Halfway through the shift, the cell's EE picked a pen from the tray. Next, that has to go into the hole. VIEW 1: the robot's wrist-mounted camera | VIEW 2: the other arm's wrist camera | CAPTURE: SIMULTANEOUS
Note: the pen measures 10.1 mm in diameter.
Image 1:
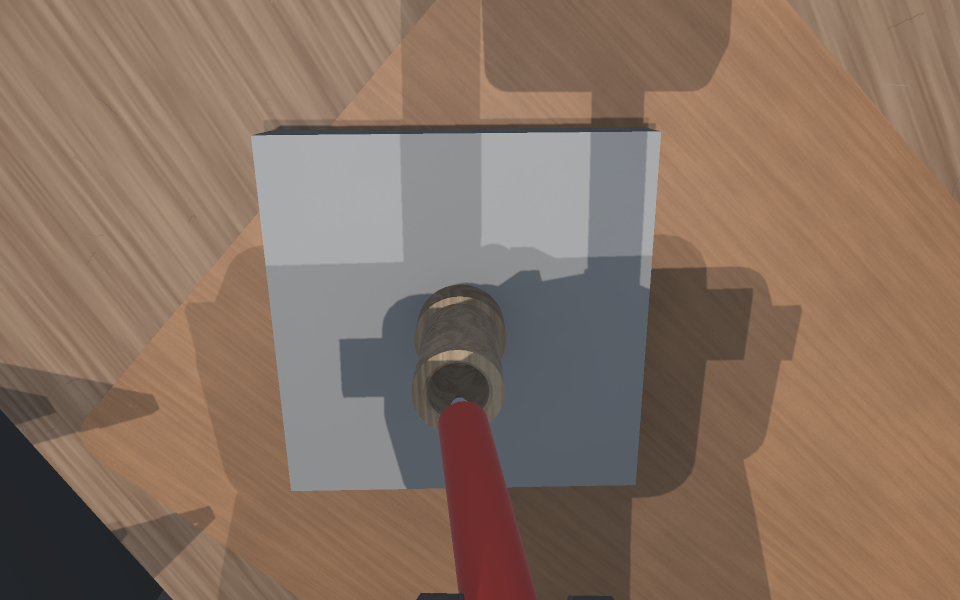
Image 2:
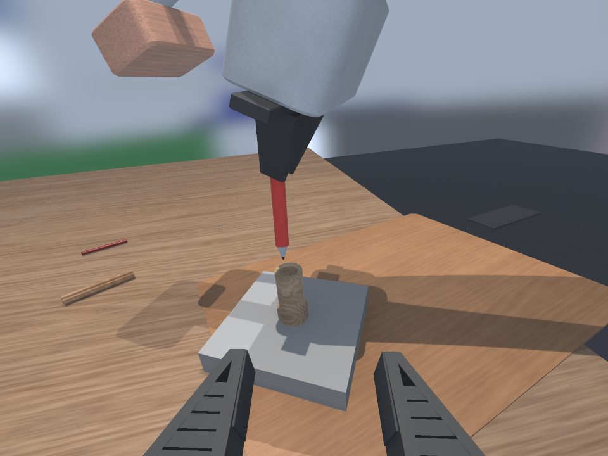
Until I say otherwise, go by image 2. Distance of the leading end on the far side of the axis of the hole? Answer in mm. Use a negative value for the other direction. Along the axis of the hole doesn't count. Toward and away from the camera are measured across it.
1.6
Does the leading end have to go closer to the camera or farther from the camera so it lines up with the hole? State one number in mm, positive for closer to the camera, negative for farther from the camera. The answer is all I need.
1.6
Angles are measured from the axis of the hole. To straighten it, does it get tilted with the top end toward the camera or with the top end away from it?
Top toward
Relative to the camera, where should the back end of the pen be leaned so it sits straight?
Toward the camera
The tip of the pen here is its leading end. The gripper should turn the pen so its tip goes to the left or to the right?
So the tip goes to the right.
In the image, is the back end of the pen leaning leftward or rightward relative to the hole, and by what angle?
Rightward, 2.4°
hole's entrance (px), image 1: (458, 393)
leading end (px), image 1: (457, 397)
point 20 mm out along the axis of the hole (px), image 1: (456, 436)
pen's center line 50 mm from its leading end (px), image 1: (487, 545)
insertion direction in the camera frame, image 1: [-0.02, -0.31, 0.95]
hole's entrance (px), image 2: (288, 270)
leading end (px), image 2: (283, 259)
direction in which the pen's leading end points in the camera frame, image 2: [0.04, 0.94, 0.34]
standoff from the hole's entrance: 9.0 mm
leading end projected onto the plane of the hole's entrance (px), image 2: (284, 269)
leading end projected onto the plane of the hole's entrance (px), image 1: (458, 380)
